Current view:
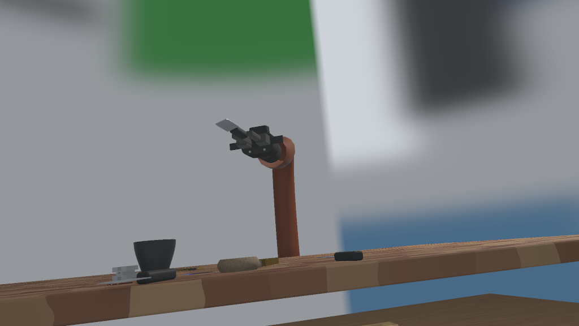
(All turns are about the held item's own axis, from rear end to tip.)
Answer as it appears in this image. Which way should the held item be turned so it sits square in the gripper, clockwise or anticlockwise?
Clockwise
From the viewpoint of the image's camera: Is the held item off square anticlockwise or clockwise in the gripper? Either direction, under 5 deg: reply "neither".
Anticlockwise
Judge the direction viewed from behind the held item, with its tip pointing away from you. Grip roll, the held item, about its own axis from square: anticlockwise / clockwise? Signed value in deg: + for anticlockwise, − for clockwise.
-15
